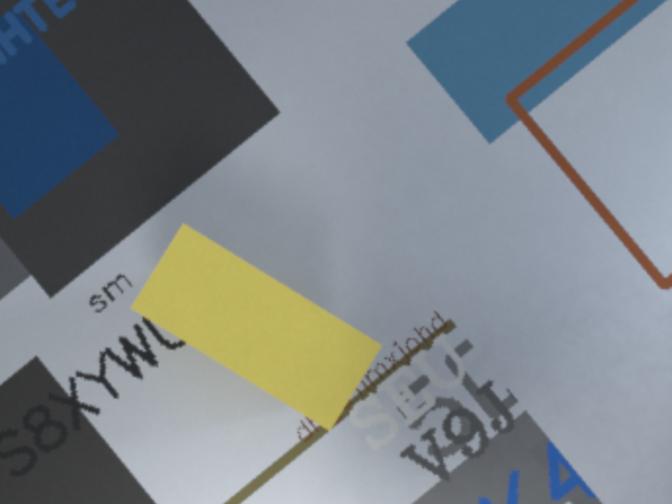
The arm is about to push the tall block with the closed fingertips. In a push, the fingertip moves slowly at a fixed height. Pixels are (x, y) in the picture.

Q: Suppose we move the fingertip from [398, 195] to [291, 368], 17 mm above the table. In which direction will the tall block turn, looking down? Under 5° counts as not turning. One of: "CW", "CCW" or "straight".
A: CW
